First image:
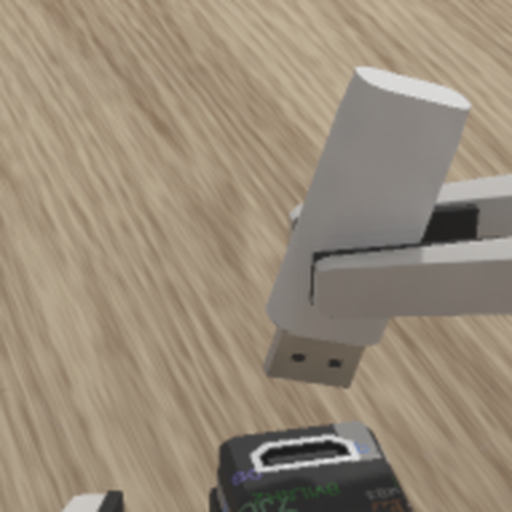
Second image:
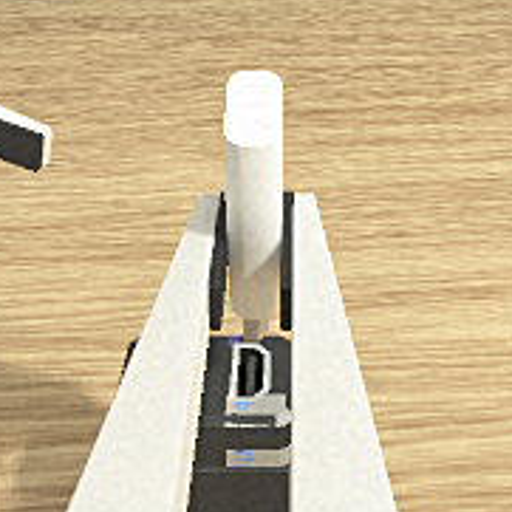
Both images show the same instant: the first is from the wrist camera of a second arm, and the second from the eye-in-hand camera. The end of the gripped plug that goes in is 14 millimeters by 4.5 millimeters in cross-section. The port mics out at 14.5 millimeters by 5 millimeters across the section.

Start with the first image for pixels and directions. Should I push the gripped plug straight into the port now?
Not yet. Swing the gripped plug's tail end 16 degrees left and 5 degrees towards the camera, pivoting on its tip. Shift the gripped plug 0.5 mm right and 1.4 mm towards the camera. Then push it straight in.
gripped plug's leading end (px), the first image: [304, 376]
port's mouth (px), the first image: [303, 452]
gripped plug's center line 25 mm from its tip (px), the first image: [357, 237]
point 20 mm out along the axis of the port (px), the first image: [309, 347]
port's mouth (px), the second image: [250, 371]
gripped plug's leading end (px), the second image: [257, 310]
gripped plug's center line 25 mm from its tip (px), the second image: [255, 217]
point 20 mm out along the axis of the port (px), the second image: [248, 281]
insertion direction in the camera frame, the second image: [0.00, 0.93, 0.36]
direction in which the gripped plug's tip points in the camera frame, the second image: [-0.01, 0.79, 0.62]
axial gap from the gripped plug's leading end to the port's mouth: 13.7 mm
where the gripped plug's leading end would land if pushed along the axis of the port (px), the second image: [258, 371]
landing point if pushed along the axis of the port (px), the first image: [300, 447]
